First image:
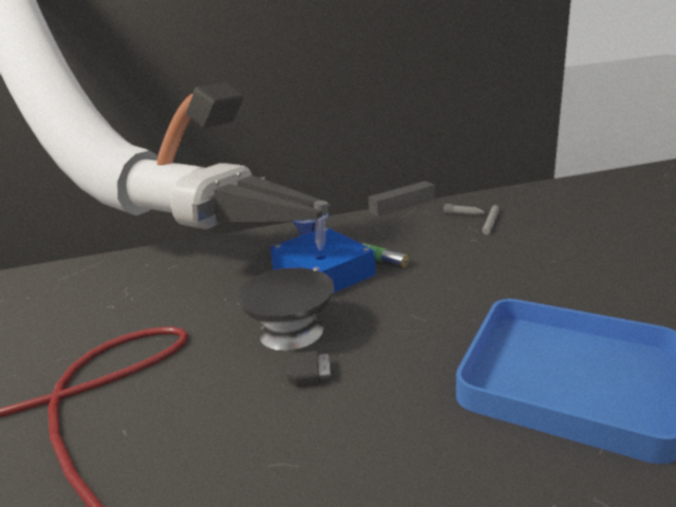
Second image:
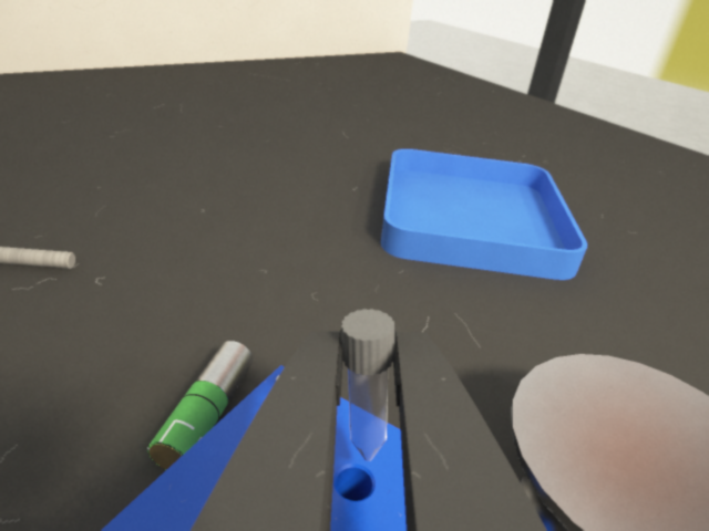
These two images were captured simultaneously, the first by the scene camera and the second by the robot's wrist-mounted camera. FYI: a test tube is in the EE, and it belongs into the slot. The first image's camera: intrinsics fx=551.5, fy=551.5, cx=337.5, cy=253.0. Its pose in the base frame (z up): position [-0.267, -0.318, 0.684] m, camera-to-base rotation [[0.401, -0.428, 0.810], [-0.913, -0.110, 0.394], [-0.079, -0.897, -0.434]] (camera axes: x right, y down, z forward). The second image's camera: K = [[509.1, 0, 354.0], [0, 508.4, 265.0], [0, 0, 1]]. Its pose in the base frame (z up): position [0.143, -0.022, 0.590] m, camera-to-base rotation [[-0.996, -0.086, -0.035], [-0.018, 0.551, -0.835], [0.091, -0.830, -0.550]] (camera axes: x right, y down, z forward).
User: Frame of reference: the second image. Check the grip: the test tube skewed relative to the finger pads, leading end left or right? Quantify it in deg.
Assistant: 0°
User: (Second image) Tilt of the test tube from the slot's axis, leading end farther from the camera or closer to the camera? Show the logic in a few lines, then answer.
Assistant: If it were straight, the test tube would be seen about 36° from end-on
It's seen about 39° from end-on
Its back end leans 39 - 36 = 3° farther from the camera, so its leading end points closer to the camera
=> closer
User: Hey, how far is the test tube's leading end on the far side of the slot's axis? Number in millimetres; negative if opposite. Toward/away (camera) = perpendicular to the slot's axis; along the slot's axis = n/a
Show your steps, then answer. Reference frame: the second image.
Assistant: The second image: leading end at [368, 457], slot at [354, 482]
The first image: leading end at [320, 250], slot at [321, 257]
Let g be the gap along the axis, d the offset away from the second image's camera, and s the offset to the right in the second image
s ≈ 2.6 mm
In the second image it looks 6.5 mm out along the axis: 0.56 g + 0.83 d - 0.01 s = 6.5
In the first image it looks 6.5 mm out along the axis: 0.9 g - 0.26 d - 0.36 s = 6.5
Solving: g = 8.8 mm, d = 1.9 mm
=> +1.9
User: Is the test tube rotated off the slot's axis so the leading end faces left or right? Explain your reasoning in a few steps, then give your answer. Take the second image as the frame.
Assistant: Leading end at [368, 457]
30 mm back along its center line: [368, 372]
If it were straight, that would be at [381, 378]
The difference has a component of 14.4 px left
At about 4.24 px/mm, that's 14.4 / 4.24 = 3.4 mm
Its back end leans asin(3.4 / 30) = 7° that way, so its leading end points right
=> right
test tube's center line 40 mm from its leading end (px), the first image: [320, 207]
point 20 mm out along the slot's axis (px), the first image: [319, 237]
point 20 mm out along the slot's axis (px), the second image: [361, 434]
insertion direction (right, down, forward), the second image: [-0.09, 0.83, 0.55]
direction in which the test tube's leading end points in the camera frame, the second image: [0.01, 0.87, 0.50]
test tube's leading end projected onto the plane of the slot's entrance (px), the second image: [364, 477]
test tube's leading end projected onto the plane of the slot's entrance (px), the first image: [321, 258]
